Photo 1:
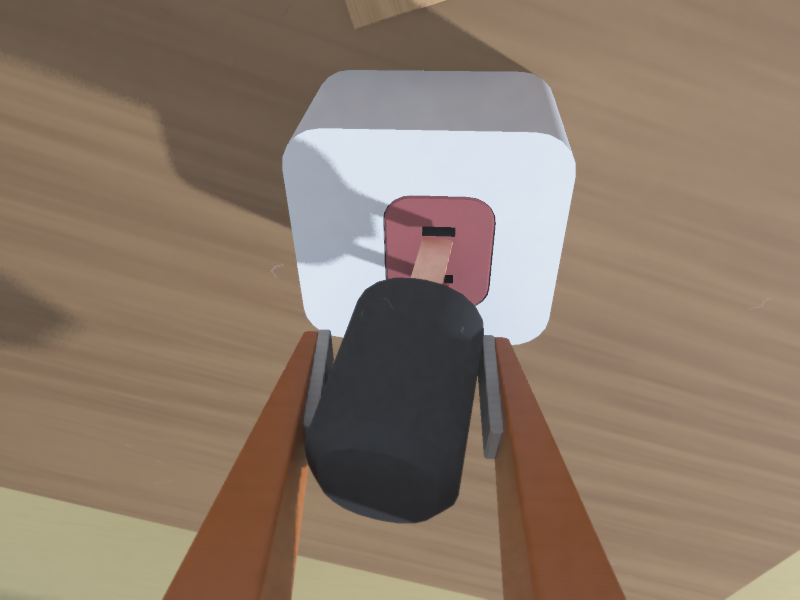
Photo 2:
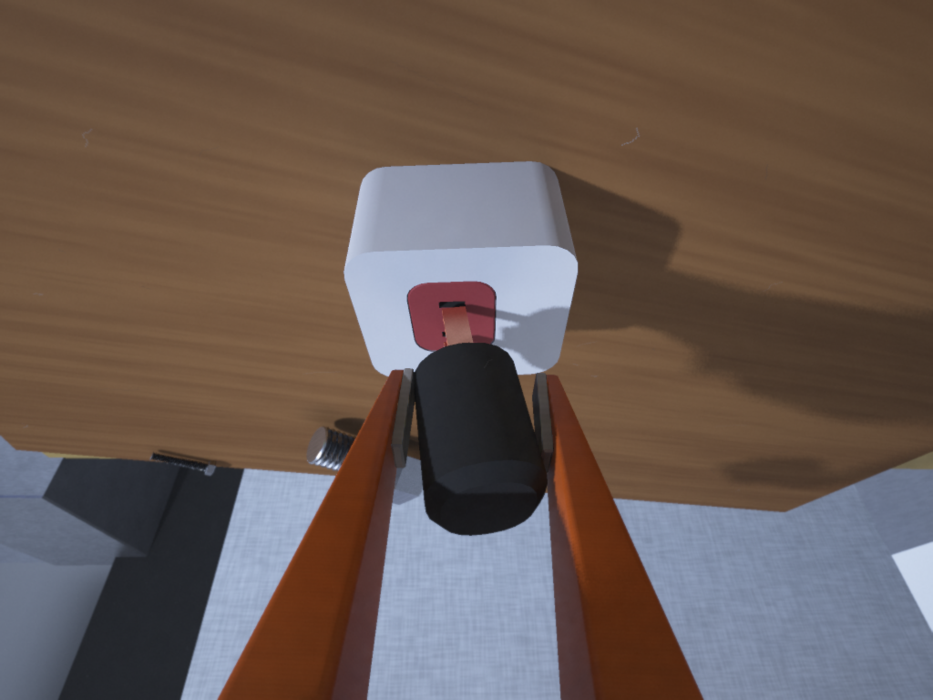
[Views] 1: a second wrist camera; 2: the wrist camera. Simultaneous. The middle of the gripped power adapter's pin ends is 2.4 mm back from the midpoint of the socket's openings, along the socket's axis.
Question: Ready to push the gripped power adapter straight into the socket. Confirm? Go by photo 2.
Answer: No. Tilt the gripped power adapter's tail end 7 deg left and 7 deg away from the camera, pivoting on its leading end. Then slide it straight in.
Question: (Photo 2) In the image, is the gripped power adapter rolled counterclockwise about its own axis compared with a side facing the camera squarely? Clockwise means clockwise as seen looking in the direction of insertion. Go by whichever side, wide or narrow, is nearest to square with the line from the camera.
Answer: no
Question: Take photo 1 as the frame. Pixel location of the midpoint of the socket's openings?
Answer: (438, 255)
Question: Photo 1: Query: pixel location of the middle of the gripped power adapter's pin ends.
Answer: (436, 262)
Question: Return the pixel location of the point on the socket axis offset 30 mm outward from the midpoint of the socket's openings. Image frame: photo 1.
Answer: (431, 348)
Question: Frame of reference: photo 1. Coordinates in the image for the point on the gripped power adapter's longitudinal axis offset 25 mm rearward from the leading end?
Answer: (414, 348)
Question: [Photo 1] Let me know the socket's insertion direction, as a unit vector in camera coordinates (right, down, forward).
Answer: [0.09, -0.62, 0.78]
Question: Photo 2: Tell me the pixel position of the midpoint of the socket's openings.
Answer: (453, 319)
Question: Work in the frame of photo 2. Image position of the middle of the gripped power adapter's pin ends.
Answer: (454, 325)
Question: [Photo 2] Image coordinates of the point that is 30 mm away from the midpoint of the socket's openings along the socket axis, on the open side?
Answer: (453, 413)
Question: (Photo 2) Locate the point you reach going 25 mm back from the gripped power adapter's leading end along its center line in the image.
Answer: (467, 396)
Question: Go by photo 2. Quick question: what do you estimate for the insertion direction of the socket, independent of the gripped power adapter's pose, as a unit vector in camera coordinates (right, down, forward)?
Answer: [-0.03, -0.79, 0.61]
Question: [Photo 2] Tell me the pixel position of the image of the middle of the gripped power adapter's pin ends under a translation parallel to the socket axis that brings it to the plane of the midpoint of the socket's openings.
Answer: (454, 319)
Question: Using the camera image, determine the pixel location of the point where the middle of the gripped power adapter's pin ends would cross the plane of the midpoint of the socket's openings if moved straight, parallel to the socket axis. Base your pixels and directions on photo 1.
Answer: (437, 256)
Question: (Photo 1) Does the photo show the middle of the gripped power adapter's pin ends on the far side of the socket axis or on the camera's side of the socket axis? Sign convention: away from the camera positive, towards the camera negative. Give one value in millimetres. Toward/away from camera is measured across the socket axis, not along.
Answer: 0
